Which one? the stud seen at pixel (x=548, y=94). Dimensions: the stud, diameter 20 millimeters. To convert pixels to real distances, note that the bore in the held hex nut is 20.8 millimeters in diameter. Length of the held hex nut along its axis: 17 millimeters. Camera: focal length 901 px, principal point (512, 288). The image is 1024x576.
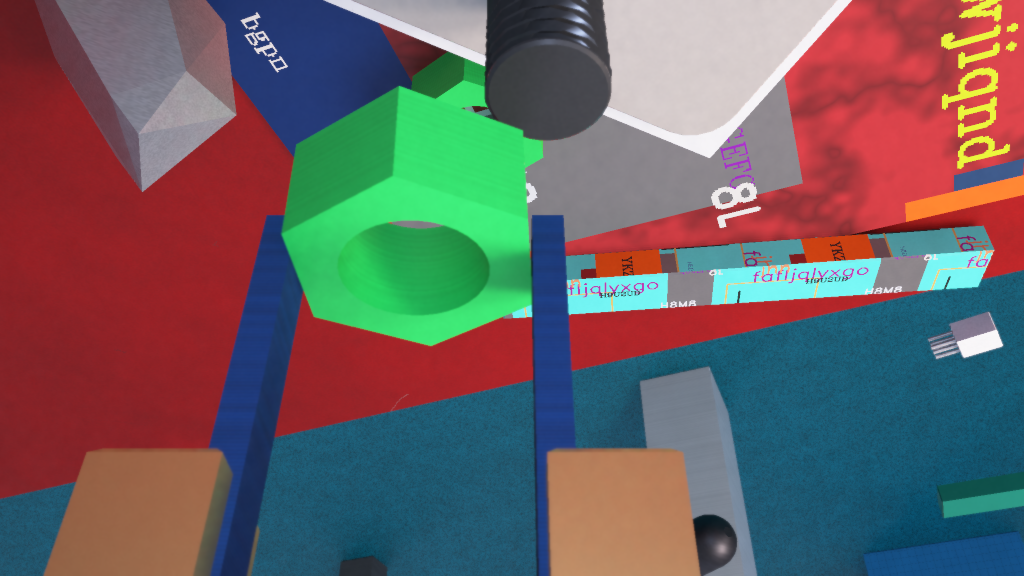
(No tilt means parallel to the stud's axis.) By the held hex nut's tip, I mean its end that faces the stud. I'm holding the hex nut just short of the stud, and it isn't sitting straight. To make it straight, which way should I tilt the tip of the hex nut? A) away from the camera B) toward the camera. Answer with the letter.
A
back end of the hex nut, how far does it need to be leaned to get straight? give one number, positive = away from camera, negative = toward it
-2°
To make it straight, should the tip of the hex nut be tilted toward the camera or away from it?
The tip should be tilted 2° away from the camera.
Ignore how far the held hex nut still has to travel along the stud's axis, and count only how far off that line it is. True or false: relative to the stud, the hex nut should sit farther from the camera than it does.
False
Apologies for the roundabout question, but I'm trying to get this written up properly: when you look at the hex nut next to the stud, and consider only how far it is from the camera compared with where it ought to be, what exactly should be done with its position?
Move it closer to the camera
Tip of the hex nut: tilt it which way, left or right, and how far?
2° to the right
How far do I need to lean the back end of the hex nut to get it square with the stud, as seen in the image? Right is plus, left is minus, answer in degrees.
-2°
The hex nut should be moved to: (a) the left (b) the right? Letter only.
b
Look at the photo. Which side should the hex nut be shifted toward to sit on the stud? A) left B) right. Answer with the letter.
B
